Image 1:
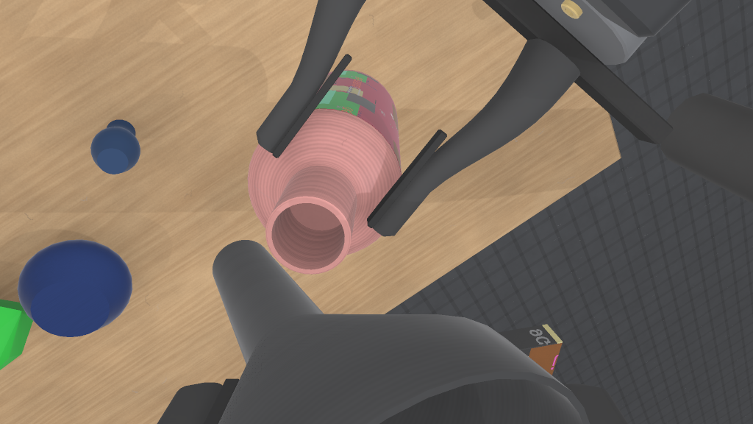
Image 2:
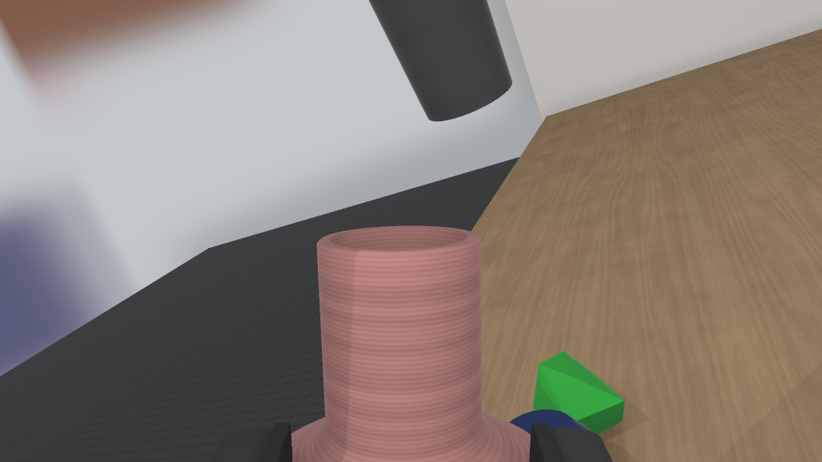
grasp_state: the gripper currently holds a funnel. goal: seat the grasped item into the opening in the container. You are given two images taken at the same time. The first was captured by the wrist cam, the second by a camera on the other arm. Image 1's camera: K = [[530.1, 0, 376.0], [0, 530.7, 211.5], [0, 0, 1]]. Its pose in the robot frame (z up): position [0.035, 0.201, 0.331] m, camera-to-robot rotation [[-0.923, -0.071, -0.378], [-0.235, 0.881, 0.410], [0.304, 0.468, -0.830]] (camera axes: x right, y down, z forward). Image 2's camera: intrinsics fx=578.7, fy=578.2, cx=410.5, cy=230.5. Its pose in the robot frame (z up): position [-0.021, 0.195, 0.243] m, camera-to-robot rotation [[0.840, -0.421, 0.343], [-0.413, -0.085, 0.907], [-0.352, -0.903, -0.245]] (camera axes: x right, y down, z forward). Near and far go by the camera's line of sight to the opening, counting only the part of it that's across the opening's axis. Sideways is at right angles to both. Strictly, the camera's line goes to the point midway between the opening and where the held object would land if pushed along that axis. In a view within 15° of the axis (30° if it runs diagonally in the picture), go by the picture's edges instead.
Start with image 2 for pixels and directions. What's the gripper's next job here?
Swing the funnel's back end 22° to the right and 20° away from the viewer, pivoting on its leading end. Shift the funnel 9.3 mm to the left and 6.4 mm toward the viewer. Then push it straight in.
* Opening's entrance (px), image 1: x=308, y=237
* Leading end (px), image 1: x=241, y=266
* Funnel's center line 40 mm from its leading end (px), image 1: x=314, y=384
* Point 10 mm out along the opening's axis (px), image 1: x=301, y=256
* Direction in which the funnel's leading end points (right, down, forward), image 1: [-0.47, -0.34, 0.82]
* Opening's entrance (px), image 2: x=398, y=236
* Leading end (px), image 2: x=469, y=99
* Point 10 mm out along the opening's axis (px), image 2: x=396, y=156
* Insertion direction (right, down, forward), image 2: [0.02, 0.99, 0.15]
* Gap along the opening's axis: 17.0 mm
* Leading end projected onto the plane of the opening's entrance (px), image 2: x=470, y=228
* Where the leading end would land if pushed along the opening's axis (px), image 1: x=260, y=232
